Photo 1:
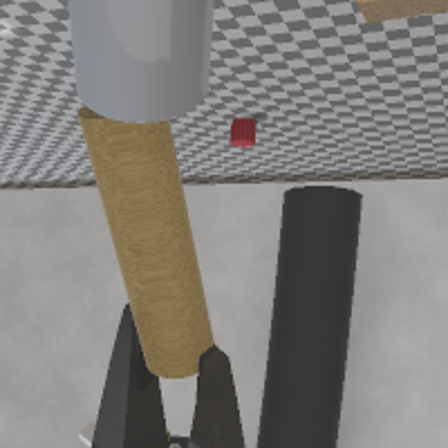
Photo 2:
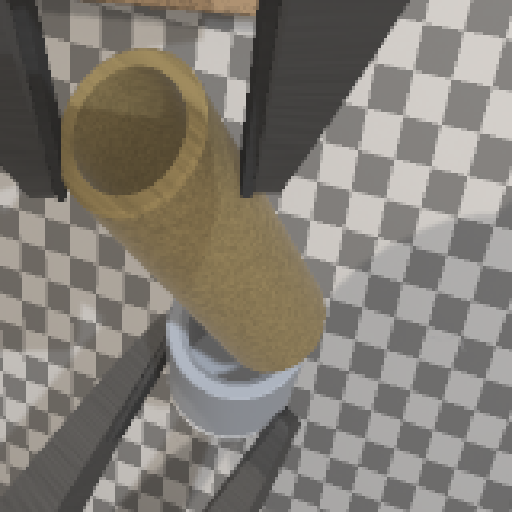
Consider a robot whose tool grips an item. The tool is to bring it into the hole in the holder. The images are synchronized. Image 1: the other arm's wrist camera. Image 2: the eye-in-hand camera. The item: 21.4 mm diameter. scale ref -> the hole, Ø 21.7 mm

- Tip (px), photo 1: (120, 102)
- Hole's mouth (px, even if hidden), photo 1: (142, 86)
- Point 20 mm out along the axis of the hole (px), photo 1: (143, 159)
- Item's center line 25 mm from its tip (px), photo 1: (143, 197)
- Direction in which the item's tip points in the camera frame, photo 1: [-0.23, -0.81, -0.54]
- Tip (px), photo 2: (274, 319)
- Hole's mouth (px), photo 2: (238, 327)
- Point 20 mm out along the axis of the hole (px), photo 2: (245, 286)
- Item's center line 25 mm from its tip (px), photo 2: (240, 275)
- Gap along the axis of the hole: 6 mm
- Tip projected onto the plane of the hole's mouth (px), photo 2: (271, 331)
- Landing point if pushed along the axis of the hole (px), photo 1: (119, 77)
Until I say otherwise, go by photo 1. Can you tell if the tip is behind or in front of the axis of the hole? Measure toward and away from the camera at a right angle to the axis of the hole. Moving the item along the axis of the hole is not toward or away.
Behind
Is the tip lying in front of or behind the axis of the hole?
Behind
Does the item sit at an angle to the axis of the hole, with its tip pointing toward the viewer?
No
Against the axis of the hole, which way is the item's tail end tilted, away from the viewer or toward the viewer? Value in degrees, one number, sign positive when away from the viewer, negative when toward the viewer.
-16
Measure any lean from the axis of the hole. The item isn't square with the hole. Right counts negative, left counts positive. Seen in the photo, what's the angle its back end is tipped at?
-11°
